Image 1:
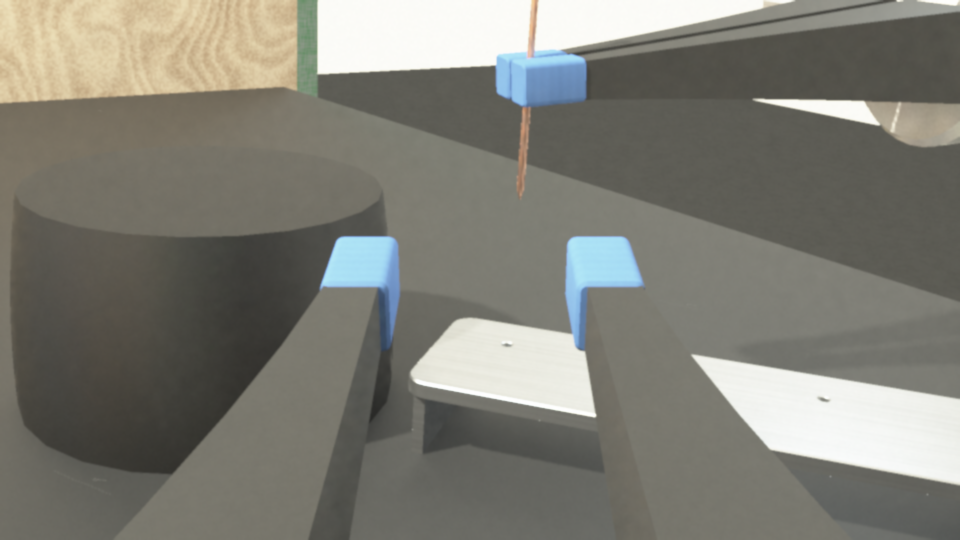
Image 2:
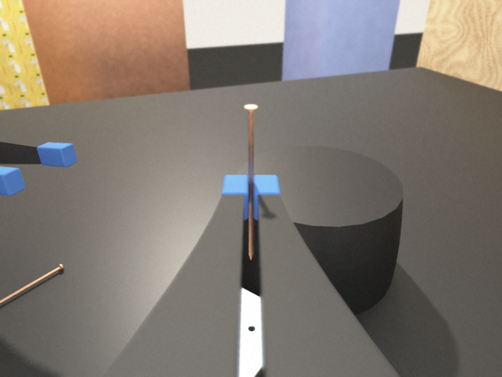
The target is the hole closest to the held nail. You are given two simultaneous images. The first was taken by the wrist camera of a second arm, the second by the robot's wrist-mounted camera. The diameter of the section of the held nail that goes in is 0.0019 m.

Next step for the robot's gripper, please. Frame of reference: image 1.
It's lined up and straight, so push it straight in.
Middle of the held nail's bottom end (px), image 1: (519,199)
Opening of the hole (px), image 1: (507,344)
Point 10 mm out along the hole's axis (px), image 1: (509,310)
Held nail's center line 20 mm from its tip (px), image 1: (525,122)
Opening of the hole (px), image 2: (251,328)
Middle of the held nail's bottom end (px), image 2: (250,259)
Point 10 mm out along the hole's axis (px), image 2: (251,312)
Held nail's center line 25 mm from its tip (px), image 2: (250,207)
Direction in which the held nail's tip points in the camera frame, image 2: [0.00, 0.87, 0.50]
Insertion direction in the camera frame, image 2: [0.00, 0.87, 0.50]
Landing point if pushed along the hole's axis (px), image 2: (250,329)
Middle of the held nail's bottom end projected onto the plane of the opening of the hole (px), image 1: (508,344)
